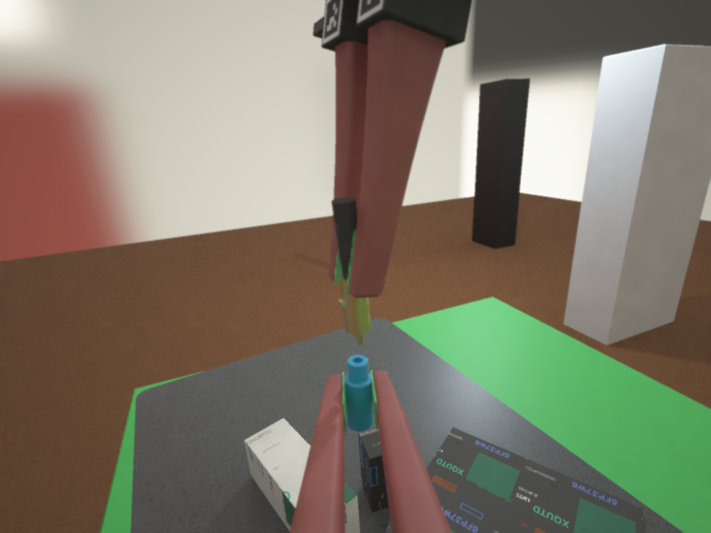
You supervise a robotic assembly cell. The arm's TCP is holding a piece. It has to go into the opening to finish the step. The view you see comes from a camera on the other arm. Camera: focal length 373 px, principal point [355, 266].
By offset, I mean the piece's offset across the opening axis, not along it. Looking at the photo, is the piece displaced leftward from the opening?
No

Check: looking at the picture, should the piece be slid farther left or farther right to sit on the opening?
Farther left

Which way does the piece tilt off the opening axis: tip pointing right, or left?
right

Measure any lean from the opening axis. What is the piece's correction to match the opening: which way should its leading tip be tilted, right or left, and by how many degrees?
Left, 4 degrees

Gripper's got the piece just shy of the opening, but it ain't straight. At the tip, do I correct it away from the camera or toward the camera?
Toward

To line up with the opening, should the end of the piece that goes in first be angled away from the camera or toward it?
toward

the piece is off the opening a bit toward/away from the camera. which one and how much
away, 4.4 mm

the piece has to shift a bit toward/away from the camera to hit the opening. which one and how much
toward, 4.4 mm

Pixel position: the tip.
[359, 342]

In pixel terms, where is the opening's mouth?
[357, 360]

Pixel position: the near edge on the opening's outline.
[357, 363]

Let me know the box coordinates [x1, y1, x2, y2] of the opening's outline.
[352, 357, 362, 363]

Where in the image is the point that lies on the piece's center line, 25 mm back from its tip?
[354, 292]

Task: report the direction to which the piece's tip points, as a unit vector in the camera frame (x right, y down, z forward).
[0.10, 0.91, 0.40]

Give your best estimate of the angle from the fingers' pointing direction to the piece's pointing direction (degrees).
17

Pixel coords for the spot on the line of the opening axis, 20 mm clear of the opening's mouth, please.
[356, 318]

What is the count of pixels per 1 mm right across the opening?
2.3

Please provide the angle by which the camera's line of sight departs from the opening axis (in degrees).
57

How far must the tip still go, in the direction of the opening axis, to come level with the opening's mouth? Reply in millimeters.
6.0 mm

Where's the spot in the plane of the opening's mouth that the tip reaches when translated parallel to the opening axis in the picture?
[360, 354]

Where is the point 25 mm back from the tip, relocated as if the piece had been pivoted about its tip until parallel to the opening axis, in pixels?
[358, 289]
